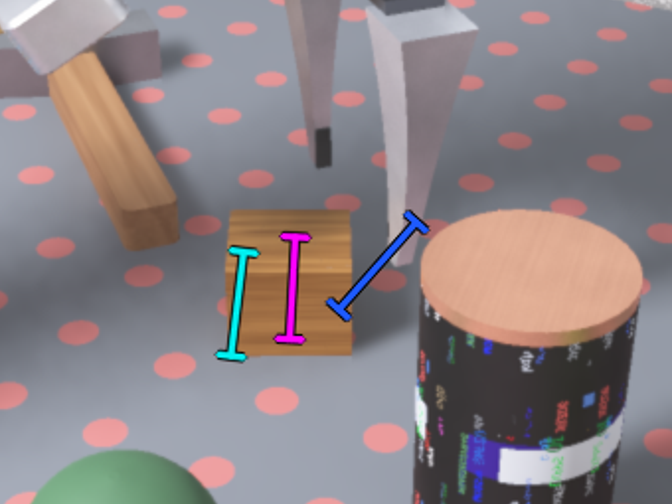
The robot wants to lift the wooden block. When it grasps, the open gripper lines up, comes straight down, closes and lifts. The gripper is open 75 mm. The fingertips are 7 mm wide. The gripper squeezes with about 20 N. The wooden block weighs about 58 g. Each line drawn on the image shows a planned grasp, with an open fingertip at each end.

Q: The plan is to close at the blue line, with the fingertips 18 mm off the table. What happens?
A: A finger hits the wooden block on the way in.
